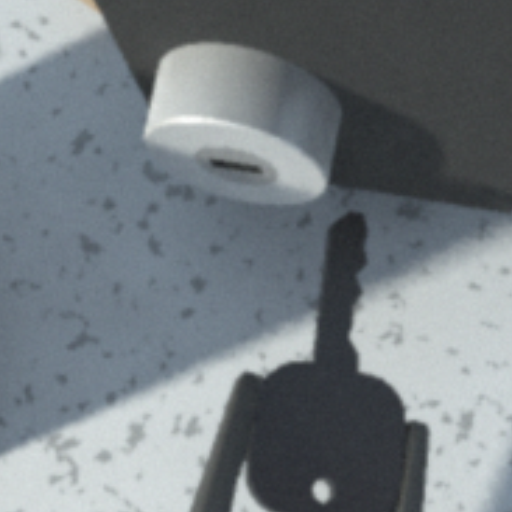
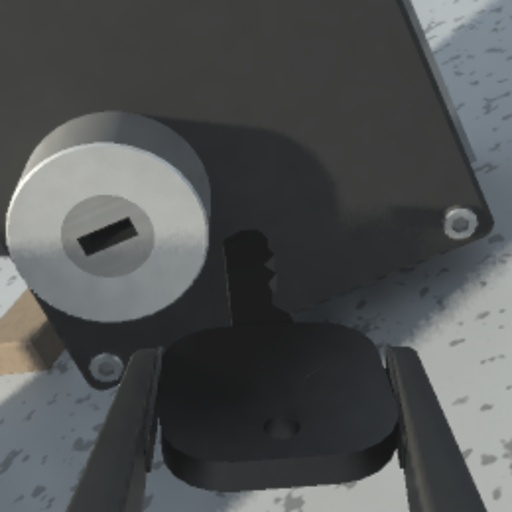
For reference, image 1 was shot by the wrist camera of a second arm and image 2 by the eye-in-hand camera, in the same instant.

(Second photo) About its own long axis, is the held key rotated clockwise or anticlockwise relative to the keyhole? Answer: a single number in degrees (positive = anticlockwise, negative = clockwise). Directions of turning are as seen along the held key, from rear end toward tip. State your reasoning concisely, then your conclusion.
Across its tip, its midline runs from (241, 238) to (257, 237)
Matched to the keyhole, that would run from (242, 241) to (256, 234)
So it's rolled about 24° clockwise
Answer: -24

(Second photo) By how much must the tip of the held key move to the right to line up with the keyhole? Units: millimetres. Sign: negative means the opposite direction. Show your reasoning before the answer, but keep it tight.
Tip at (249, 238), keyhole at (107, 236)
Gap along the axis ≈ 1.6 mm
Pushed straight in, it lands at (249, 232)
Its miss has a component of 140.5 px to the right
Scale that way ≈ 6.57 px/mm
Offset = 140.5 / 6.57 = 21.4 mm
Answer: -21.4

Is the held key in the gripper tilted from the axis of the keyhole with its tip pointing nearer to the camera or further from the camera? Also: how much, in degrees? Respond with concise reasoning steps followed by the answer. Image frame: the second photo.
If it were straight, the held key would be seen about 28° from end-on
It's seen about 27° from end-on
Its rear end leans 28 - 27 = 1° nearer to the camera, so its tip points further from the camera
Answer: further, 1°

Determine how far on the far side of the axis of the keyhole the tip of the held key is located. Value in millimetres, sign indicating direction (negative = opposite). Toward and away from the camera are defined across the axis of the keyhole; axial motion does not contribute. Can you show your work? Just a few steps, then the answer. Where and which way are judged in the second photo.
The second photo: tip at (249, 238), keyhole at (107, 236)
The first photo: tip at (354, 214), keyhole at (236, 166)
Let g be the gap along the axis, d the offset away from the second photo's camera, and s the offset to the right in the second photo
s ≈ 21.4 mm
In the second photo it looks -4.2 mm out along the axis: 0.48 g + 0.87 d - 0.11 s = -4.2
In the first photo it looks 2.8 mm out along the axis: 0.93 g + 0.36 d + 0.11 s = 2.8
Solving: g = 1.7 mm, d = -3.0 mm
Answer: -3.0

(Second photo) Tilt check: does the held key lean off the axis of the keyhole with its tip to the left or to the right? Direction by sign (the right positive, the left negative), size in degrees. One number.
-3

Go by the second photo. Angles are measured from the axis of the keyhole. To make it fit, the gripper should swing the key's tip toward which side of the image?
Right
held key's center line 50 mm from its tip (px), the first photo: (320, 497)
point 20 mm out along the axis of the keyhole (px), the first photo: (213, 279)
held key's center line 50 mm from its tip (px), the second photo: (282, 447)
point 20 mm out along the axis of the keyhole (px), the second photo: (91, 307)
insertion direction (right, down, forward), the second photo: [-0.05, -0.36, 0.93]
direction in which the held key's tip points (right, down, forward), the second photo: [-0.11, -0.34, 0.94]
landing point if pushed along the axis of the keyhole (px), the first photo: (356, 205)
